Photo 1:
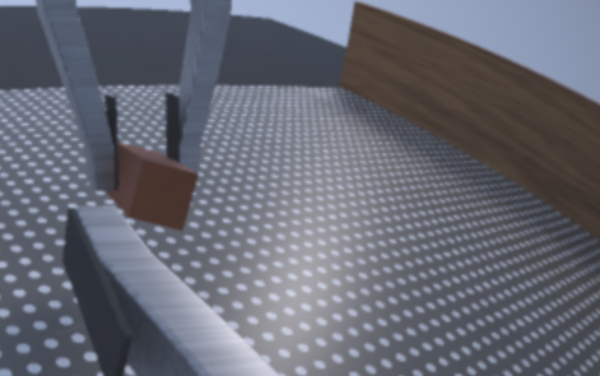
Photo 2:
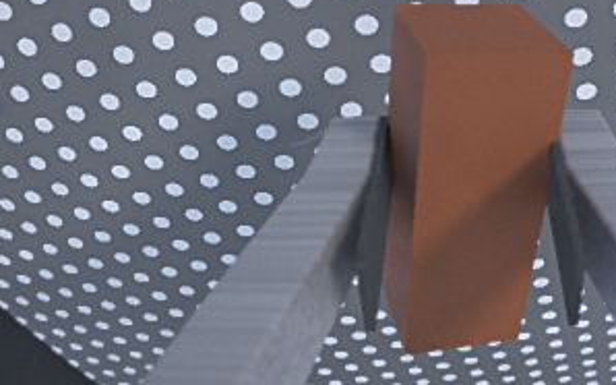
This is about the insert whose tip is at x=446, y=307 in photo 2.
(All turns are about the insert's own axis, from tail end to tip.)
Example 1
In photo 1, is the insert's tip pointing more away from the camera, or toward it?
Toward
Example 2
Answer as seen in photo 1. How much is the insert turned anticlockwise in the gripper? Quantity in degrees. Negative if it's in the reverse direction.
-16
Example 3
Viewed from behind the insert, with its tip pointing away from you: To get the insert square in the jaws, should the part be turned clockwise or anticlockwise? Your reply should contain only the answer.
Clockwise
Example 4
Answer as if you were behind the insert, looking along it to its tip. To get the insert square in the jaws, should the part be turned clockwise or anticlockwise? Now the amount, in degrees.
16° clockwise
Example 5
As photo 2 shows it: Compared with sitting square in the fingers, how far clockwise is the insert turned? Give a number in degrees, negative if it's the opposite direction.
-16
